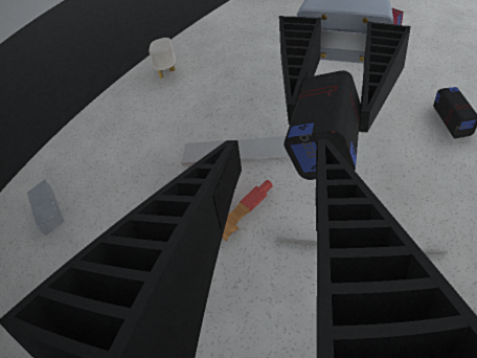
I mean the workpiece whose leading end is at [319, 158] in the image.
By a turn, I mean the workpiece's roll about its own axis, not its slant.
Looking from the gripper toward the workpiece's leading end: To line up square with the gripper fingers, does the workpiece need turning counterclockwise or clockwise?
Counterclockwise
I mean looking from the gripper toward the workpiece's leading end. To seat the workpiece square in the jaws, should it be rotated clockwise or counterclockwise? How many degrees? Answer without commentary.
18.8 deg counterclockwise
